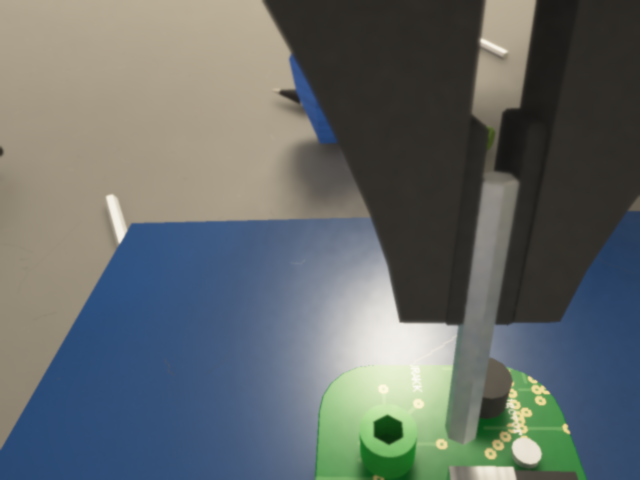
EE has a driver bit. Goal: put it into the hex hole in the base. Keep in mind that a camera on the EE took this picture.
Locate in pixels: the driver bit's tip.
(459, 433)
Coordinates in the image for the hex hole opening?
(388, 429)
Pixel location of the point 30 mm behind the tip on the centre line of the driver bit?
(490, 230)
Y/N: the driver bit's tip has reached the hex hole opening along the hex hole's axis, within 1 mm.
Yes
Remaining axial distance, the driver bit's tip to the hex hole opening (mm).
0.5 mm
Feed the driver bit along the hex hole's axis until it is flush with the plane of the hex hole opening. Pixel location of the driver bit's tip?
(459, 435)
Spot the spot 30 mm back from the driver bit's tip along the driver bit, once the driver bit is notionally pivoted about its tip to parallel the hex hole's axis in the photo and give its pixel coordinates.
(492, 264)
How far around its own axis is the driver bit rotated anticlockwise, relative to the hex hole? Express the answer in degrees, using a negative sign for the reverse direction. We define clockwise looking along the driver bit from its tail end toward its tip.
+2.7
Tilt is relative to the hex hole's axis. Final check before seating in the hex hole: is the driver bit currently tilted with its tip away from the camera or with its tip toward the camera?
It is tilted with its tip 12.4° toward the camera.
